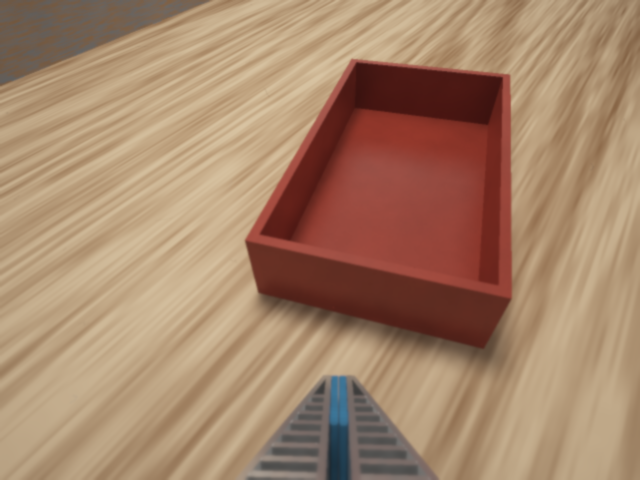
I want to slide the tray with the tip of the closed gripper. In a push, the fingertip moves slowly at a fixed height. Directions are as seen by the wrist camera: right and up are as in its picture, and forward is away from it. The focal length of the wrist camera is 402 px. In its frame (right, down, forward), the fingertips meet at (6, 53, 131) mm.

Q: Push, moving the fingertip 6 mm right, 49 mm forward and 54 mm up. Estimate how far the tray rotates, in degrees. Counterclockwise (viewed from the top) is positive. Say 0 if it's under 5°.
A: -8
